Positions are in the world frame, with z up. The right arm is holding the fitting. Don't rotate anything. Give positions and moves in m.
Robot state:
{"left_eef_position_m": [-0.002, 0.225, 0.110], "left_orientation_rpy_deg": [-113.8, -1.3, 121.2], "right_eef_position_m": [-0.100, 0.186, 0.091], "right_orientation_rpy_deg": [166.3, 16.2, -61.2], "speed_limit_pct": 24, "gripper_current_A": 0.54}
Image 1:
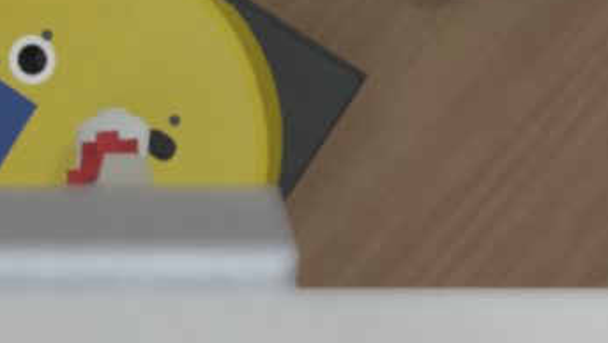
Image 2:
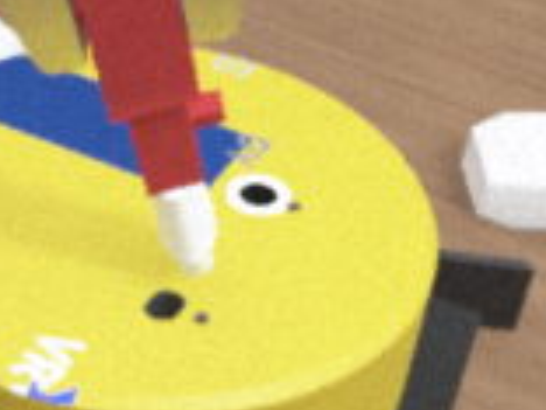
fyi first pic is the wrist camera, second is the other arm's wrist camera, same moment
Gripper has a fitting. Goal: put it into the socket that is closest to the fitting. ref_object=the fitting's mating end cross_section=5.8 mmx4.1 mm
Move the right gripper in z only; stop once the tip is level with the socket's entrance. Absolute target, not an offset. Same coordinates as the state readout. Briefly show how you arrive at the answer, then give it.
Now at [-0.100, 0.186, 0.091]
Move by [0.000, 0.000, -0.001]
x: -0.100 + 0.000 = -0.100
y: 0.186 + 0.000 = 0.186
z: 0.091 - 0.001 = 0.090
Answer: [-0.100, 0.186, 0.090]
